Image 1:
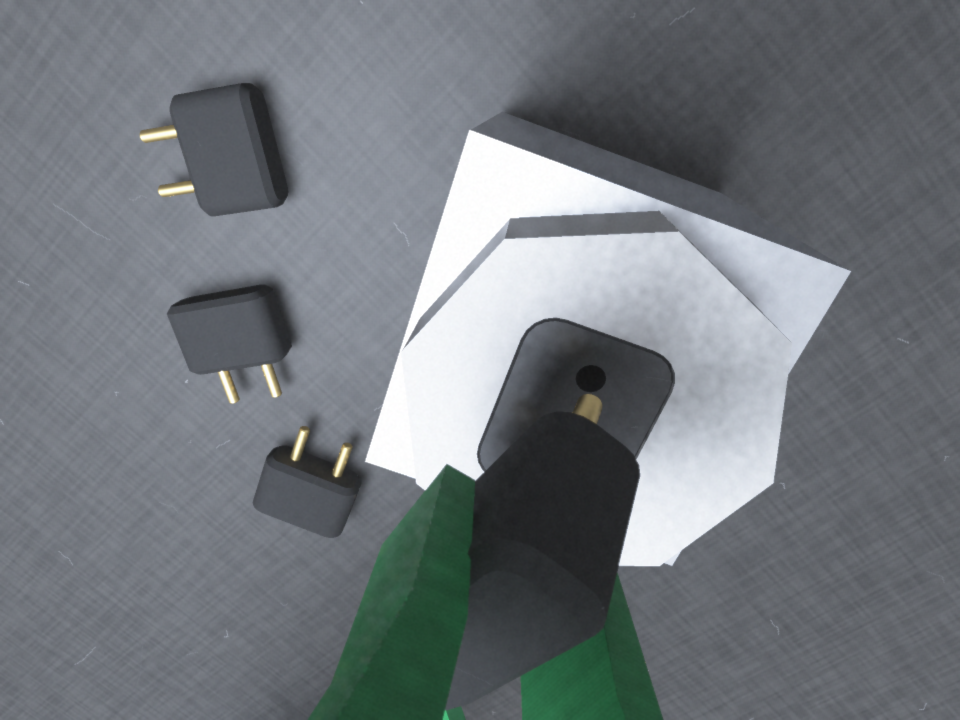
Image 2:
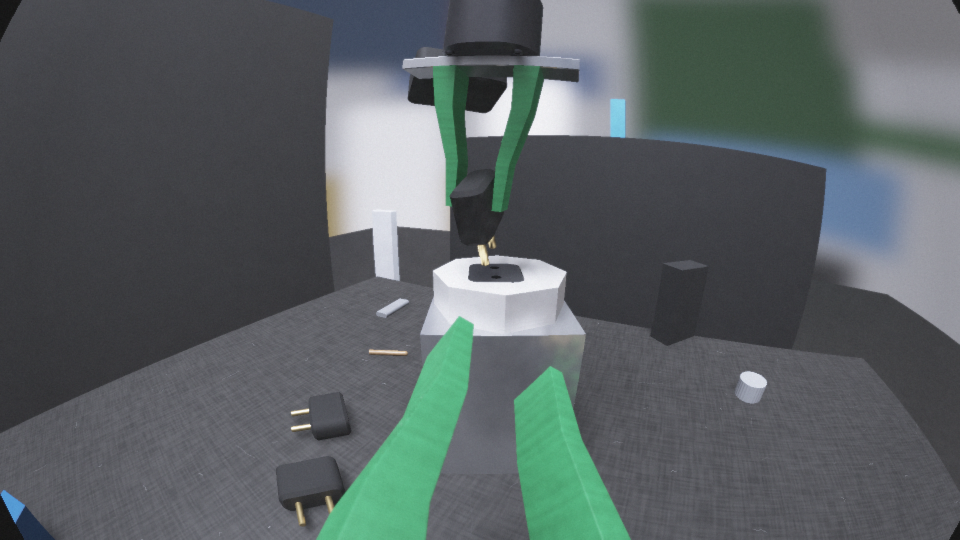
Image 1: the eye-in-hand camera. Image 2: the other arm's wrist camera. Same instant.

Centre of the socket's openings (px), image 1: [571, 419]
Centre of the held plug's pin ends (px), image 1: [558, 432]
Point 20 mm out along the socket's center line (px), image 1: [576, 477]
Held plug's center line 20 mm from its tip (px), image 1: [525, 509]
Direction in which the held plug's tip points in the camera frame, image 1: [0.35, -0.52, 0.78]
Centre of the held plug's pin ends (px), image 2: [489, 255]
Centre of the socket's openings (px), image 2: [495, 272]
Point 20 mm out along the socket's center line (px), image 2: [496, 237]
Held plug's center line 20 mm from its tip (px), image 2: [483, 223]
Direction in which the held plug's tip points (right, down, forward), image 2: [0.18, 0.85, 0.50]
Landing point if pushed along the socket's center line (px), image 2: [489, 271]
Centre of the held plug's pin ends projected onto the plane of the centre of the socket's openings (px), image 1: [557, 408]
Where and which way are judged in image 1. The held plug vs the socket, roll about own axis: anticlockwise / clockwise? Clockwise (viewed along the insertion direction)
Clockwise
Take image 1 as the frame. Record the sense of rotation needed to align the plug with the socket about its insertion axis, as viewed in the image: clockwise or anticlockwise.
anticlockwise
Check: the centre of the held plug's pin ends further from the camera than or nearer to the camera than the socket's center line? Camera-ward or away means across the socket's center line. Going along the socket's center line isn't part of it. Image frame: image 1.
Nearer
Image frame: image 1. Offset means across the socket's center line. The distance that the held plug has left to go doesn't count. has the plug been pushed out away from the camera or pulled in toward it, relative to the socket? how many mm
pulled in toward the camera, 3 mm
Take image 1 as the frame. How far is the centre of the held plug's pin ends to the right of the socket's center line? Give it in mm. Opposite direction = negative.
-3
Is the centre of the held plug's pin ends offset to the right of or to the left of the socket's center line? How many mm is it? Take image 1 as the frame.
Left, 3 mm
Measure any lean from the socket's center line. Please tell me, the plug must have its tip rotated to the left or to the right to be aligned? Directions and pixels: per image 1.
To the left.
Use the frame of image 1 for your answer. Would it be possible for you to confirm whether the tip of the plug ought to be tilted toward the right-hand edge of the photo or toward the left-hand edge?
It ought to be tilted toward the left-hand edge.
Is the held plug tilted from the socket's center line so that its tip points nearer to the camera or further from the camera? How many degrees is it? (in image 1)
Nearer, 8.3 degrees
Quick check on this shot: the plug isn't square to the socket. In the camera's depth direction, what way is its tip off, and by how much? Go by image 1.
Toward the camera, 8.3°
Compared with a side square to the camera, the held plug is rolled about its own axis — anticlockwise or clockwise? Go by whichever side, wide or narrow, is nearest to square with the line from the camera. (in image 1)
Clockwise
